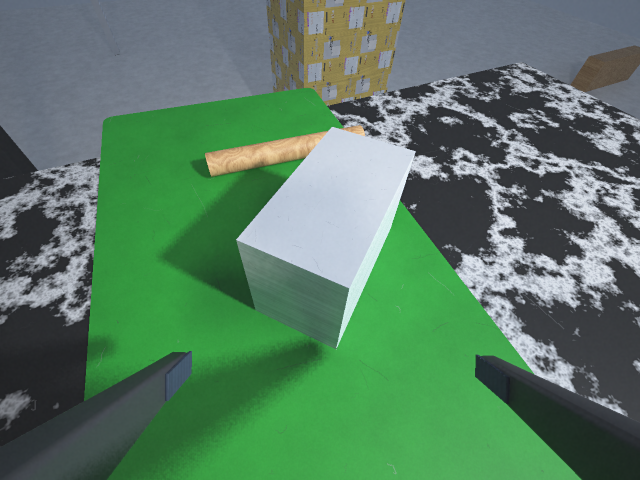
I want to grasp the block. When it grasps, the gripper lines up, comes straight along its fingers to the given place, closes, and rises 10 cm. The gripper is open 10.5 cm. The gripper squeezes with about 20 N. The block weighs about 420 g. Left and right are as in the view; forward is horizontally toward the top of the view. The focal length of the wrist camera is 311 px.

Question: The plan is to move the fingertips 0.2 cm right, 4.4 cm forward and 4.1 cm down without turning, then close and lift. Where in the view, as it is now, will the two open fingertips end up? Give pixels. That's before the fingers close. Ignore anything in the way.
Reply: [237, 304] and [424, 307]

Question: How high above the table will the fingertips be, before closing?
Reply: 2.9 cm

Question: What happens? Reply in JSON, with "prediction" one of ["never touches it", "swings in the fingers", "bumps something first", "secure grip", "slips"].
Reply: {"prediction": "slips"}
